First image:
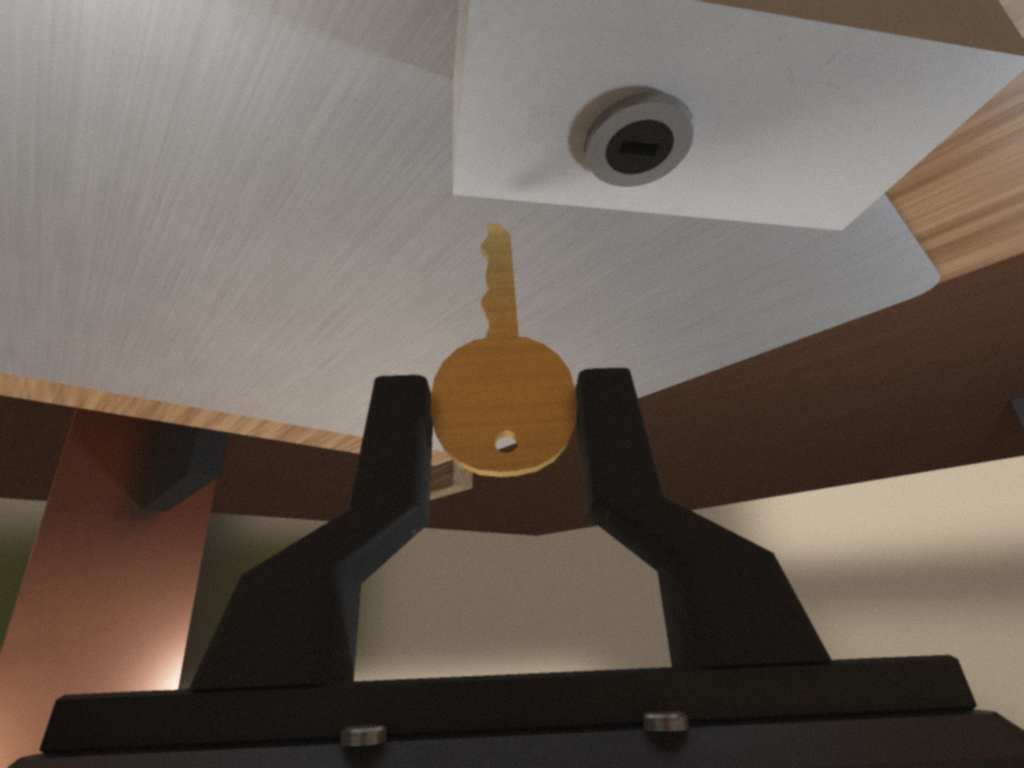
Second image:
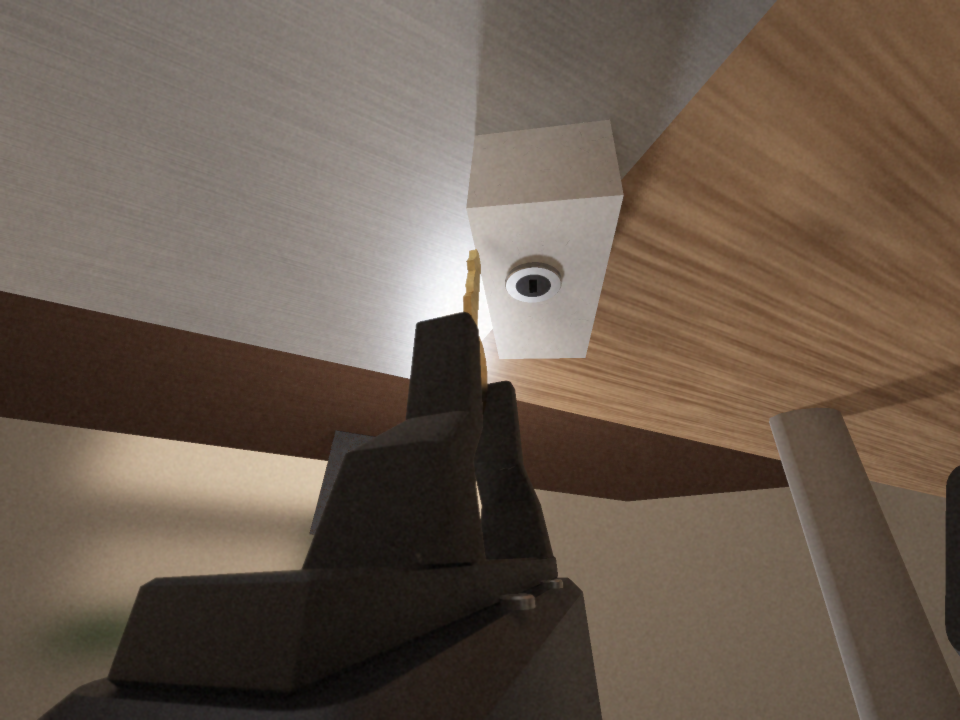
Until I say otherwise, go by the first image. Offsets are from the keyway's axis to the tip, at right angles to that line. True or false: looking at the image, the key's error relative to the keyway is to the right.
False

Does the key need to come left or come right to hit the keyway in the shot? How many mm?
Right, 31 mm

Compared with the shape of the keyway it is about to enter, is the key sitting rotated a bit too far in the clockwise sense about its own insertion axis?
No

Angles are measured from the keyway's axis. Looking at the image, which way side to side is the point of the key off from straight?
Left

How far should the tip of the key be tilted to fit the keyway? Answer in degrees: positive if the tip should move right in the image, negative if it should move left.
+1.6°

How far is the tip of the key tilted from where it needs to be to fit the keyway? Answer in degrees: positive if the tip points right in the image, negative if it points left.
-1.6°

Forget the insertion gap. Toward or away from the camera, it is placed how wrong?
Too far away from the camera

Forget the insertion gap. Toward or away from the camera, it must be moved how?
Toward the camera

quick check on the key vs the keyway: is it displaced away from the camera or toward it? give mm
away from the camera, 8 mm
